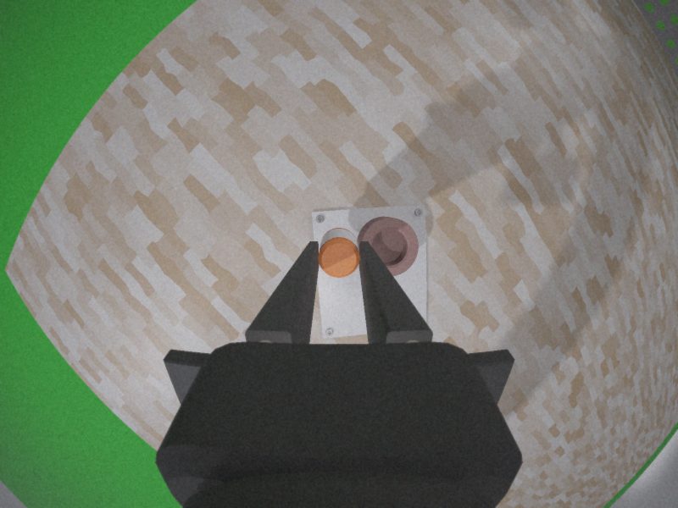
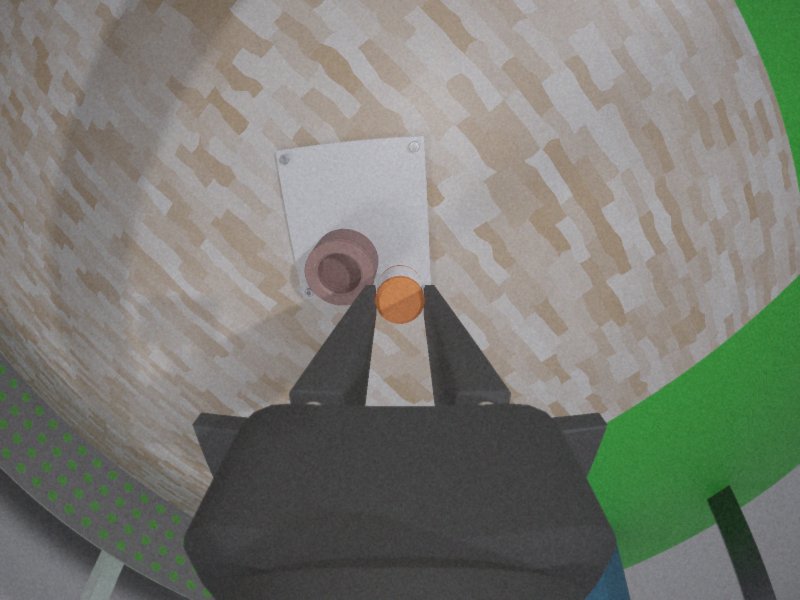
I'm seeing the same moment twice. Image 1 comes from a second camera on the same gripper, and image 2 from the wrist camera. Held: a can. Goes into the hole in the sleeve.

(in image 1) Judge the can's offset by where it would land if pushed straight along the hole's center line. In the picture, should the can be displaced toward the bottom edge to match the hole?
Yes
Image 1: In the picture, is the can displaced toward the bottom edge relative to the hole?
No
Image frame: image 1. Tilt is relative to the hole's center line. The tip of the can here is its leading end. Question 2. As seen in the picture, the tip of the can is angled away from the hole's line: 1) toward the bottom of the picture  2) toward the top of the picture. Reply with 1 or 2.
2
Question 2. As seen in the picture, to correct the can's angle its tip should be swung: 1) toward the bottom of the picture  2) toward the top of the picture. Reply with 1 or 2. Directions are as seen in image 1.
1
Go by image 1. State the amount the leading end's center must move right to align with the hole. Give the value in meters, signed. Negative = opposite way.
0.0348
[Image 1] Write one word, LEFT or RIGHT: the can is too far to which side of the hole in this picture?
LEFT
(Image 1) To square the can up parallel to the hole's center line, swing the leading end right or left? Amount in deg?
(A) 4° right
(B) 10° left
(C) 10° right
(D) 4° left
D
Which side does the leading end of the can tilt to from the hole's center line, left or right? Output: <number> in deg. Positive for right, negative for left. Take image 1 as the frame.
4
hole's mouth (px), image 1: (390, 247)
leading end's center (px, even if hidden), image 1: (339, 244)
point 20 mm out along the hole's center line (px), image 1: (397, 252)
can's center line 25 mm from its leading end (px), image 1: (339, 258)
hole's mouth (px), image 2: (338, 275)
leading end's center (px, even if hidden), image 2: (399, 285)
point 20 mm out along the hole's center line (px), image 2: (330, 292)
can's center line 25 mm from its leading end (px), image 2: (399, 300)
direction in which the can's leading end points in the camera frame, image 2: [0.00, -0.34, 0.94]
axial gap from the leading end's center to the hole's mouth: 0.0041 m
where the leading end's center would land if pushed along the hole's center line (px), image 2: (400, 281)
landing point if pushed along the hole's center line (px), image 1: (338, 243)
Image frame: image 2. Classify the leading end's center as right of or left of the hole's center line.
right
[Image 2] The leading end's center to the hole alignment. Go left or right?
left
